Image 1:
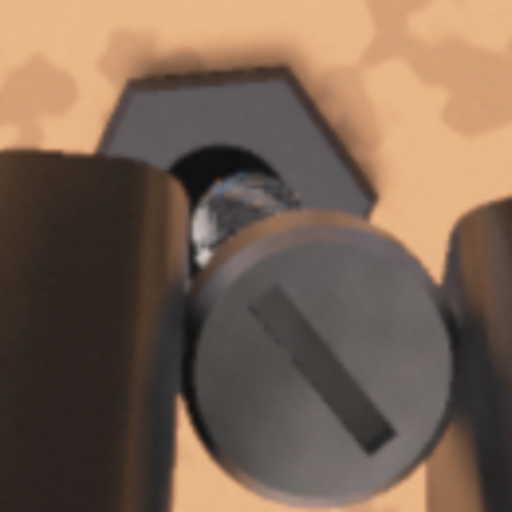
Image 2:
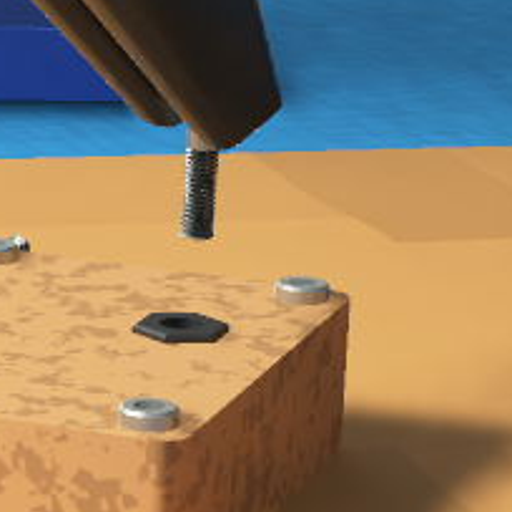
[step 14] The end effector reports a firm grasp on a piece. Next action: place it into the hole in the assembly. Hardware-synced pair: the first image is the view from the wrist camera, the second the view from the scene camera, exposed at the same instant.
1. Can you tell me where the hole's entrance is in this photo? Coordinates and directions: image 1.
(220, 215)
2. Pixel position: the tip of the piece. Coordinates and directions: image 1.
(249, 231)
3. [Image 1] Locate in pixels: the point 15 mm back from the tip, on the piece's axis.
(297, 321)
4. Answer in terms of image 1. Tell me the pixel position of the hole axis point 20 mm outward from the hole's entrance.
(237, 315)
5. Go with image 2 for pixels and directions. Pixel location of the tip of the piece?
(196, 235)
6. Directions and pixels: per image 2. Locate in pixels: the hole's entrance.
(181, 323)
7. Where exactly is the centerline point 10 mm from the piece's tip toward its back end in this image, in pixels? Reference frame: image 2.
(202, 154)
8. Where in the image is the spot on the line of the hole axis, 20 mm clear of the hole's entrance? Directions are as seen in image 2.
(189, 158)
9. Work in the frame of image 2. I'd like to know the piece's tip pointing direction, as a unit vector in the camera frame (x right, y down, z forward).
[-0.05, 0.93, 0.36]
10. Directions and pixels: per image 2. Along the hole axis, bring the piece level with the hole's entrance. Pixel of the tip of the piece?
(192, 323)
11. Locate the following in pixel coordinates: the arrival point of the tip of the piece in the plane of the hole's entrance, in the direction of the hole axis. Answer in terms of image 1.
(239, 185)
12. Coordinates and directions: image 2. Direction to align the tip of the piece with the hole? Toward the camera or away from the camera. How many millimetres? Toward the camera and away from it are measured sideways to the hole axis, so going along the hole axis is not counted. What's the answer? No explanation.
0.1 mm toward
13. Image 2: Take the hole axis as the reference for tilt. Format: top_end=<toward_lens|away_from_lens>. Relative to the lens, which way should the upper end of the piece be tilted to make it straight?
top_end=away_from_lens
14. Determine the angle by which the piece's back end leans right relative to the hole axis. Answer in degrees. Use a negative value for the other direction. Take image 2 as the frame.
1
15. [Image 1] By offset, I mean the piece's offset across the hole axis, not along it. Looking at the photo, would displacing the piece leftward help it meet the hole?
Yes
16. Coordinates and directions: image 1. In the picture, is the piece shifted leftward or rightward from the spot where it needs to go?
It's shifted rightward.
